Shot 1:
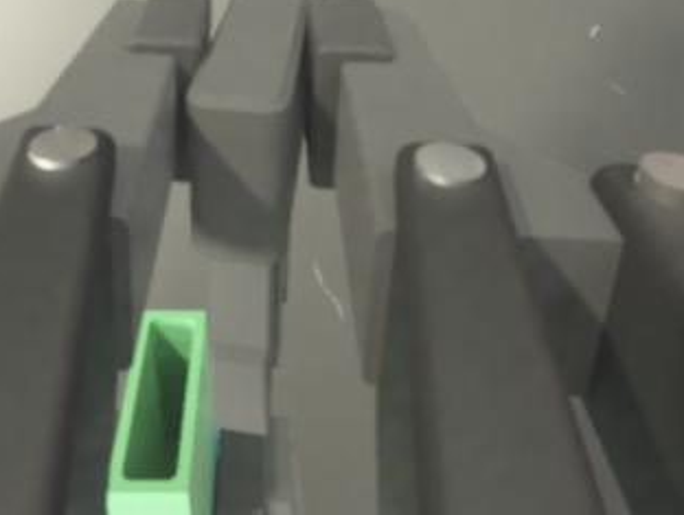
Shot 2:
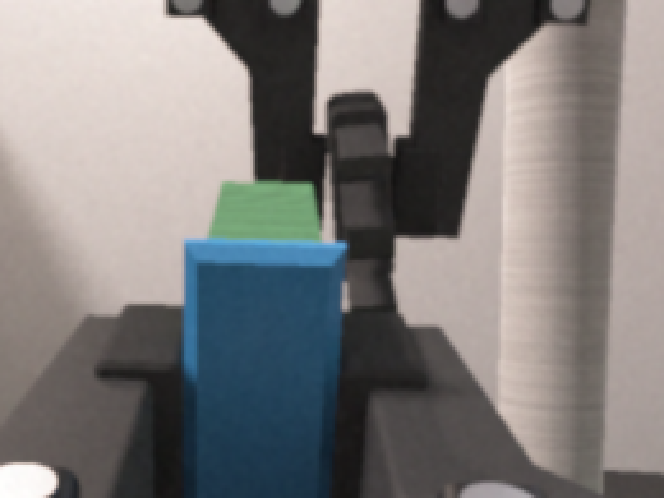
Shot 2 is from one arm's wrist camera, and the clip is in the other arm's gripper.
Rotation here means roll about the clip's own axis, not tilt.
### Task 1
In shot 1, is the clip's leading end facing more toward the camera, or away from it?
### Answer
away

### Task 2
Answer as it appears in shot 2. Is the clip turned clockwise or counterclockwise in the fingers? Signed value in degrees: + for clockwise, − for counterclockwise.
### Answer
-7
